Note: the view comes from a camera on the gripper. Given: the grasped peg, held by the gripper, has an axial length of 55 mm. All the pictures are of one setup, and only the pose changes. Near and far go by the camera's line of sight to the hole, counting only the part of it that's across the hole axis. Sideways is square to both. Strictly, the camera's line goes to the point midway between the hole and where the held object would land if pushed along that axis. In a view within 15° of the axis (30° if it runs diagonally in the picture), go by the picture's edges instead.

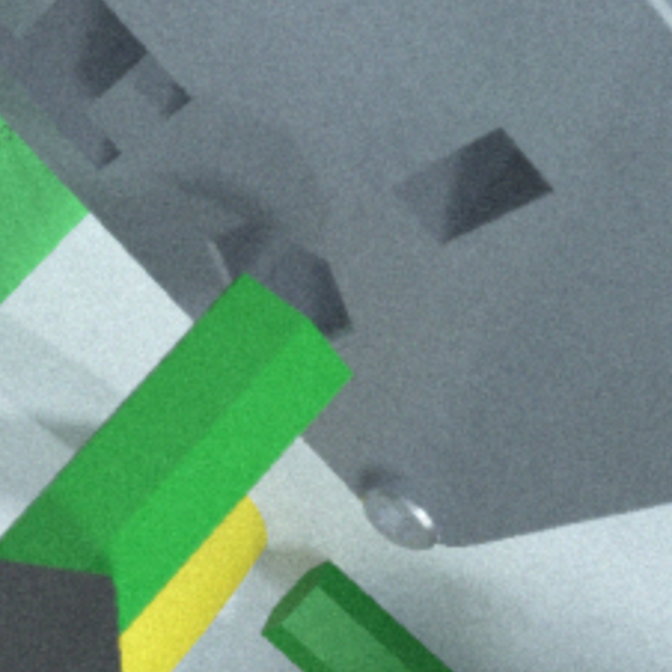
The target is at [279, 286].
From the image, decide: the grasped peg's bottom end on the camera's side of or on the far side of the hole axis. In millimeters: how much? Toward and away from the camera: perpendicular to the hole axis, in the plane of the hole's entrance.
Camera's side, 10.1 mm
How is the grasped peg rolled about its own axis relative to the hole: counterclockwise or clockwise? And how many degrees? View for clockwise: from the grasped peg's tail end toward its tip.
Counterclockwise, 8.3°
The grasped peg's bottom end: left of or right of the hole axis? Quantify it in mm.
Right, 2.4 mm
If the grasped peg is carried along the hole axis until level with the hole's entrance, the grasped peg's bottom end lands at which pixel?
[359, 244]
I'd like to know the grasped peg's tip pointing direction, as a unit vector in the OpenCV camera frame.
[0.66, -0.74, 0.14]

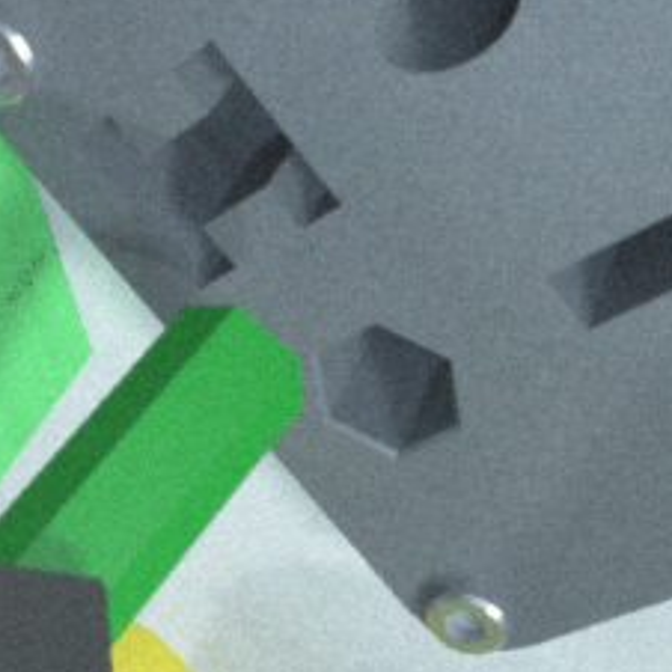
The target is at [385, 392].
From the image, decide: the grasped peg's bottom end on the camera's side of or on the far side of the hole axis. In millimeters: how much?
Camera's side, 5.0 mm
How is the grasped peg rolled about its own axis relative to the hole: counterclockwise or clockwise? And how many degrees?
Clockwise, 13.4°
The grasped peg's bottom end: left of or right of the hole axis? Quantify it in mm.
Left, 10.2 mm
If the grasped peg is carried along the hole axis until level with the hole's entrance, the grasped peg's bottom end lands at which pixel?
[291, 280]
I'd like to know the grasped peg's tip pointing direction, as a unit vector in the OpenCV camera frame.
[0.56, -0.69, 0.47]

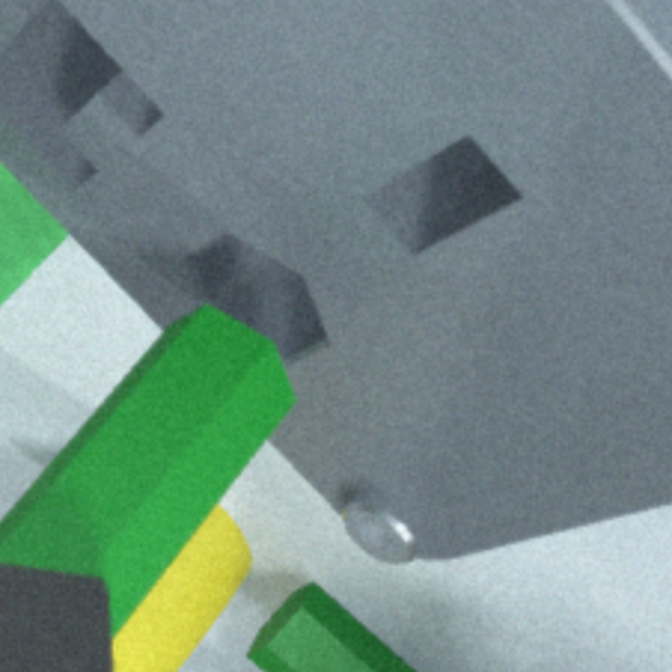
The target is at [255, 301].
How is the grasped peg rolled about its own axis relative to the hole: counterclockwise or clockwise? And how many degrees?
Clockwise, 1.0°
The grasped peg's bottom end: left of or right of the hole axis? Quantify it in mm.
Right, 1.5 mm
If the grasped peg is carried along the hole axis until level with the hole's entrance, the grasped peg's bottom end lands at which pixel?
[274, 311]
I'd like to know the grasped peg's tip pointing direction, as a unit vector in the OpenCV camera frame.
[0.53, -0.67, 0.52]

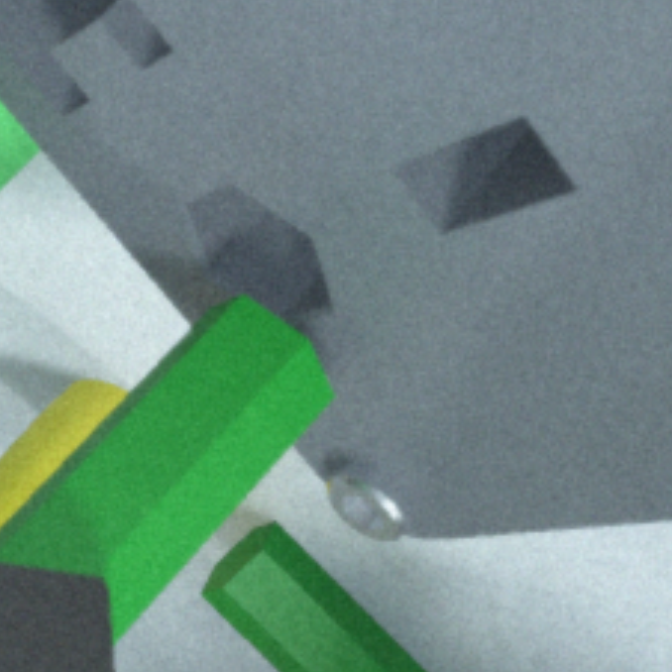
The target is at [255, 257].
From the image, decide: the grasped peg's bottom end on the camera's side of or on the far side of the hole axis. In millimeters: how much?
Far side, 4.6 mm
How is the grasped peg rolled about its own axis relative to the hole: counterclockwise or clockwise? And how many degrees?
Counterclockwise, 5.4°
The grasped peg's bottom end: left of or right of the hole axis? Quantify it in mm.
Right, 4.9 mm
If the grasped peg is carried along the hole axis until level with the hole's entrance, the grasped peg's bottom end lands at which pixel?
[287, 333]
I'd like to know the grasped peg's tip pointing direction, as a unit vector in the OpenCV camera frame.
[0.63, -0.69, 0.36]

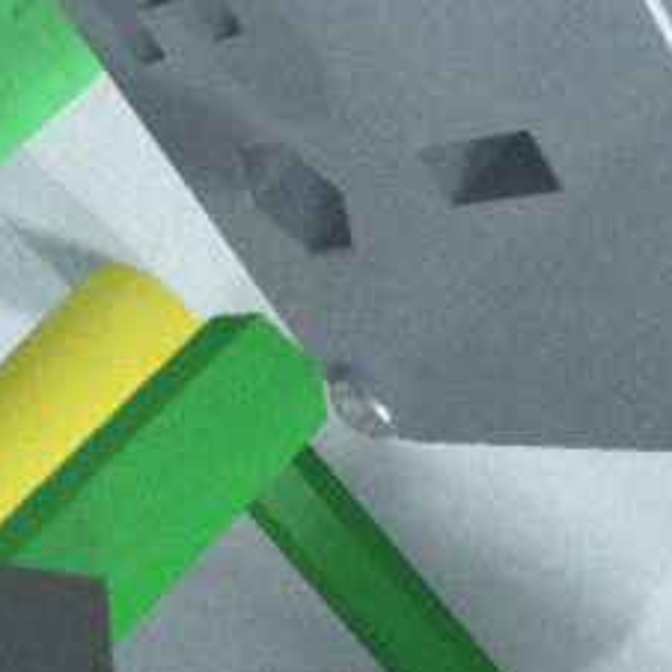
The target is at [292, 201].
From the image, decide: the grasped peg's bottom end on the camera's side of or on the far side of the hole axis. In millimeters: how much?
Camera's side, 10.6 mm
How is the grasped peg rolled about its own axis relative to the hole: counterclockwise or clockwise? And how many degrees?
Clockwise, 1.9°
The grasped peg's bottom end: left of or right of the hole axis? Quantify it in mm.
Right, 7.2 mm
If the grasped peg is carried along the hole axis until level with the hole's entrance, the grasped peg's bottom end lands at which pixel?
[412, 212]
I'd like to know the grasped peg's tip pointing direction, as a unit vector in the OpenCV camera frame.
[0.63, -0.65, 0.44]

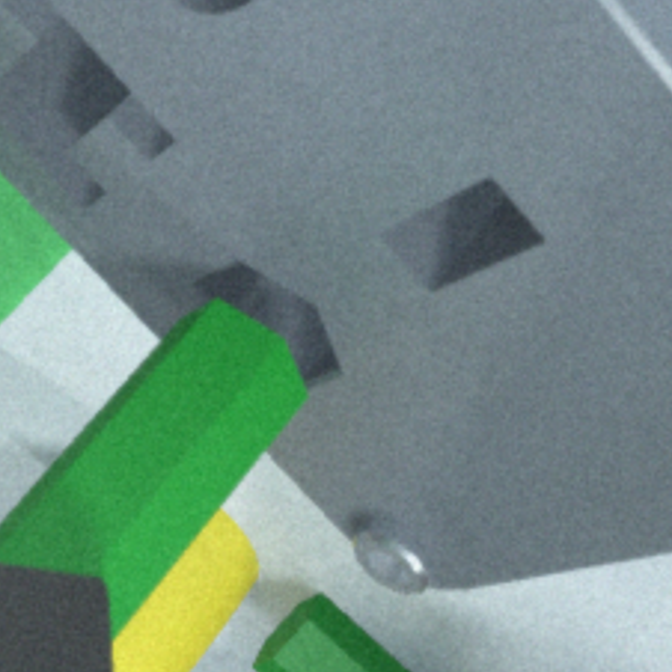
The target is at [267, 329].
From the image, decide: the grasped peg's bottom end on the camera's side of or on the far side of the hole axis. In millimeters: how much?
0.0 mm
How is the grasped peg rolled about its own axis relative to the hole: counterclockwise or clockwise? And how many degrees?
0.0°
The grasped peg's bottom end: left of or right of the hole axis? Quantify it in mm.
0.0 mm
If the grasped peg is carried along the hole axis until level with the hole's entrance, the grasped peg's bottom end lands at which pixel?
[267, 329]
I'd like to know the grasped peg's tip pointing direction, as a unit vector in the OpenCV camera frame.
[0.56, -0.69, 0.47]

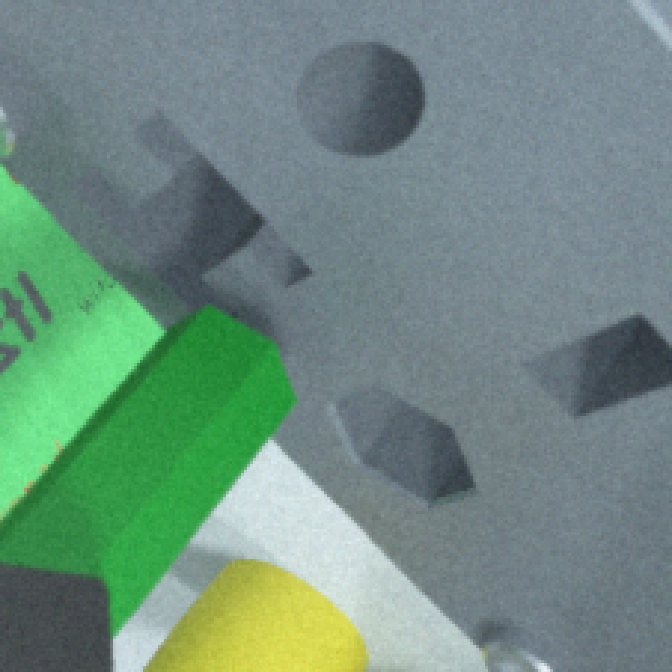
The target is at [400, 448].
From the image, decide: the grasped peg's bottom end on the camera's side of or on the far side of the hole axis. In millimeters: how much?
0.0 mm
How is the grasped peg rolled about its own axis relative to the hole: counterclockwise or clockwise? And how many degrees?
Clockwise, 2.4°
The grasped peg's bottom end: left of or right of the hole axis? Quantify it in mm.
Left, 12.9 mm
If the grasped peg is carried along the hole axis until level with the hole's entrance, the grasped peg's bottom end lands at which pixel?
[257, 335]
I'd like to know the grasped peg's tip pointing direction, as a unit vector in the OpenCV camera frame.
[0.53, -0.67, 0.52]

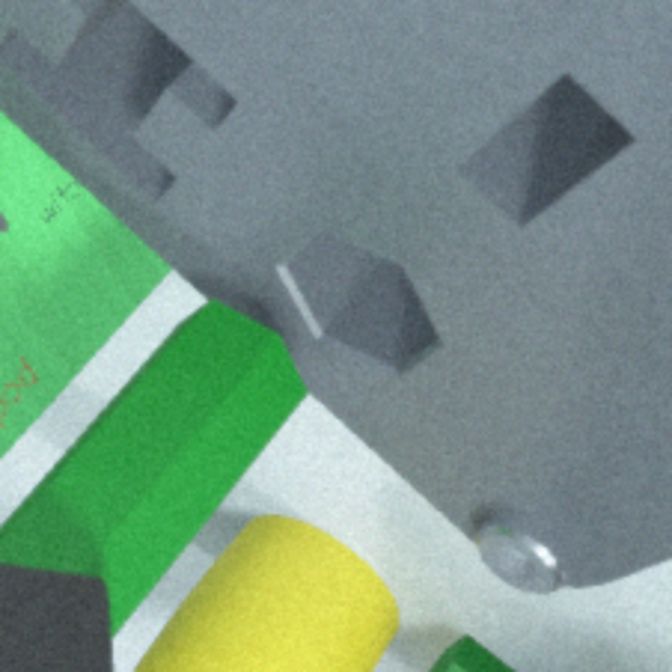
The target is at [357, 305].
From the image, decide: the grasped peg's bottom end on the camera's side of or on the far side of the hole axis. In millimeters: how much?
Far side, 9.4 mm
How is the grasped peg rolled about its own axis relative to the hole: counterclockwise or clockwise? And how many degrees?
Clockwise, 4.5°
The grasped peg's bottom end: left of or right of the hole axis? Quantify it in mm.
Left, 3.7 mm
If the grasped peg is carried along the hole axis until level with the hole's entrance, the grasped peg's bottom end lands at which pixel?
[266, 329]
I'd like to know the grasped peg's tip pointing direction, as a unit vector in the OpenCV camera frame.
[0.56, -0.68, 0.47]
